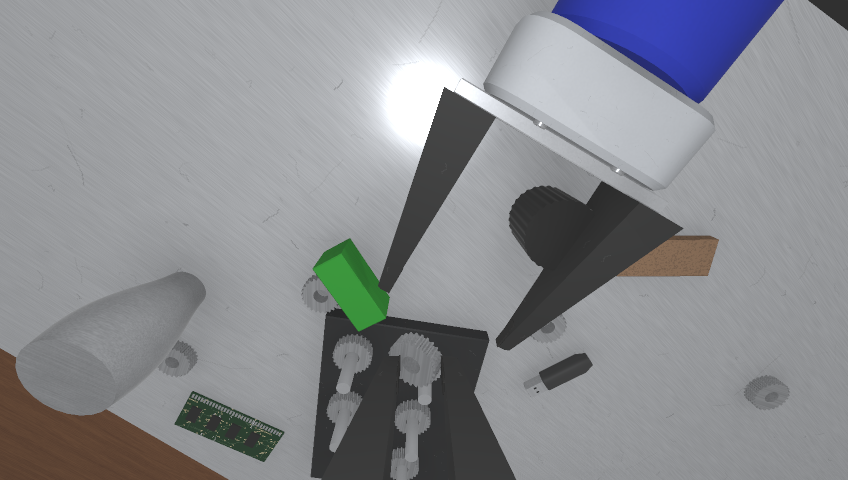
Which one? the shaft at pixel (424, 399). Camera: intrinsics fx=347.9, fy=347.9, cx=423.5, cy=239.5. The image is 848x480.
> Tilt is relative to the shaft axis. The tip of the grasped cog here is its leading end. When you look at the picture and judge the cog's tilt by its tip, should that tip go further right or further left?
The tip should go further left.

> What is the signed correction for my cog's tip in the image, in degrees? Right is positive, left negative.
-25°

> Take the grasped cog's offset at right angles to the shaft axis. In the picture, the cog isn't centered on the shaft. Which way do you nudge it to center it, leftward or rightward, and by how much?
Rightward, 3 mm

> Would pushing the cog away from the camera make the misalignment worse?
No

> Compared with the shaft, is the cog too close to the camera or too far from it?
Too close

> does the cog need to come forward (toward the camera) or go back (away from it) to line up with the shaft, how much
back, 40 mm
